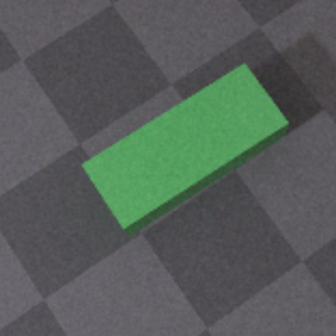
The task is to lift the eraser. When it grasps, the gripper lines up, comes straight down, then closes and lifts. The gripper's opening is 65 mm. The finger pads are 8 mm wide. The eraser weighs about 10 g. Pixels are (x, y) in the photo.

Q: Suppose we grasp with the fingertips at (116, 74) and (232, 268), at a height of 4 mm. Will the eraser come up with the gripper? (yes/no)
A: yes
